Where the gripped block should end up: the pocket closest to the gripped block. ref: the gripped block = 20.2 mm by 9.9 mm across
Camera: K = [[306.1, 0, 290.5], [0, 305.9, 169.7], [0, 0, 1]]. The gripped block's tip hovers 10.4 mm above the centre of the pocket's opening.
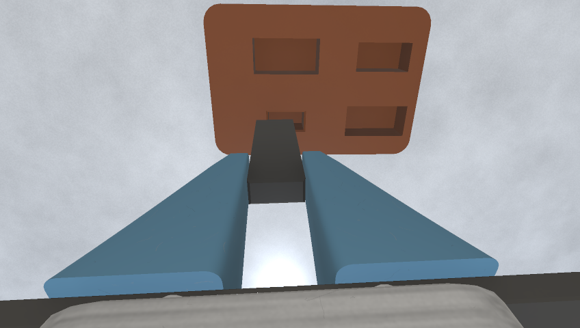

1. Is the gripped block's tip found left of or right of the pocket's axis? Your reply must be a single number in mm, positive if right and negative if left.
-6.6
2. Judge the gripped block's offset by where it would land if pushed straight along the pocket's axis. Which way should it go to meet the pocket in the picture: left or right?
Right
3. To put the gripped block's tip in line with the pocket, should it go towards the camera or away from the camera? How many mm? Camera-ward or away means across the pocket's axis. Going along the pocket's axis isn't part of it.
towards, 0.2 mm
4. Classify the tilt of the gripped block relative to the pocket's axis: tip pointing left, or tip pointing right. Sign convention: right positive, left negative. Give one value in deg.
-1
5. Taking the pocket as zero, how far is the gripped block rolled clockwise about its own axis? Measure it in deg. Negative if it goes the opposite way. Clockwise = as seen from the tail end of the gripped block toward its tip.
-1
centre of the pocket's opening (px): (286, 121)
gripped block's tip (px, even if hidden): (274, 127)
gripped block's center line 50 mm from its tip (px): (275, 164)
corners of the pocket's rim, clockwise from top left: (267, 112), (304, 112), (303, 130), (268, 130)
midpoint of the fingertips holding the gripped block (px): (275, 166)
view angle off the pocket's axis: 16°
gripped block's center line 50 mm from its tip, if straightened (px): (274, 163)
